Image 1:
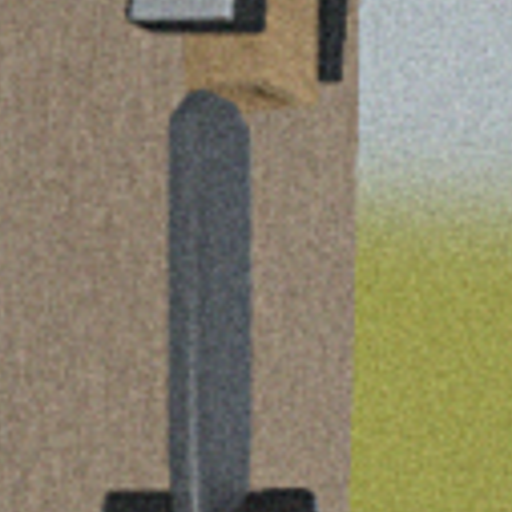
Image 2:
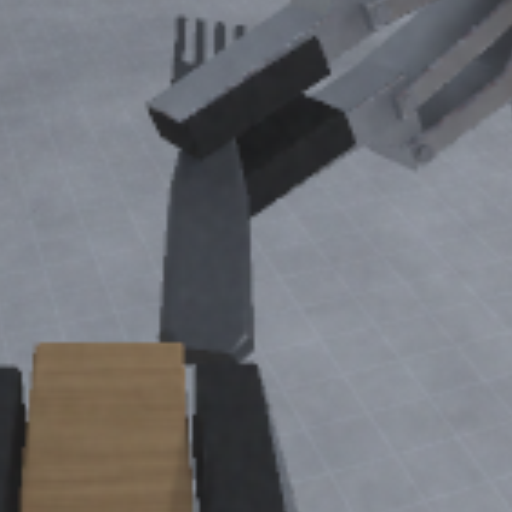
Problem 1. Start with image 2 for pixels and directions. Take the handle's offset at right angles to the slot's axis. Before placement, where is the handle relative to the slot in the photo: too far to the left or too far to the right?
It's too far to the right.

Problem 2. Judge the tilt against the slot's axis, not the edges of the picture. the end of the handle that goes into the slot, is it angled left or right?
left

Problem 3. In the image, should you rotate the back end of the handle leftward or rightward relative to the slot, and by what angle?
Leftward, 4°
